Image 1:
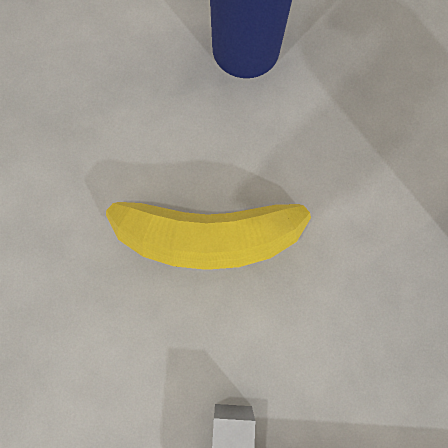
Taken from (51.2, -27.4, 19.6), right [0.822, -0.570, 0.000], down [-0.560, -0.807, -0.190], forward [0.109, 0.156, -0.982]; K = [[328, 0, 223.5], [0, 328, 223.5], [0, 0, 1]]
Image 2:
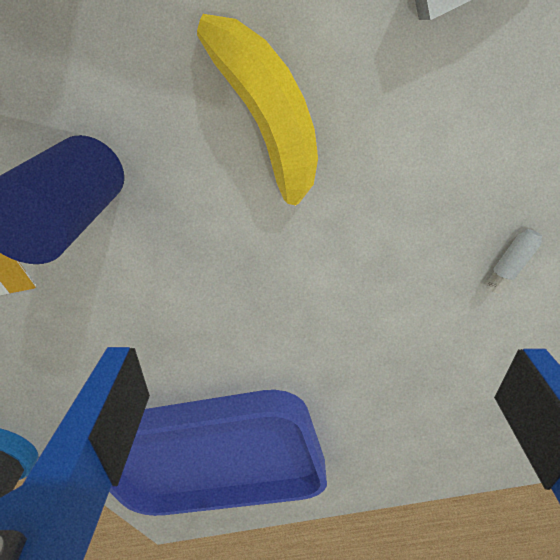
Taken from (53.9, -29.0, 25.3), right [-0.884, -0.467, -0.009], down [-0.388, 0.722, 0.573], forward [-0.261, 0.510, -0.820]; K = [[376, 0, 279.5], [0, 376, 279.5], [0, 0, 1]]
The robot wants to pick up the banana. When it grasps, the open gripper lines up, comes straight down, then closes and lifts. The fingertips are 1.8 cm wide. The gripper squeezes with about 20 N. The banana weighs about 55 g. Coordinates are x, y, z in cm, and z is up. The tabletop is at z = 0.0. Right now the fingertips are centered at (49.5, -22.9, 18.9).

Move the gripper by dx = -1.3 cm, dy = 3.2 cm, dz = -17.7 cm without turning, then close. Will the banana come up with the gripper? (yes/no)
no
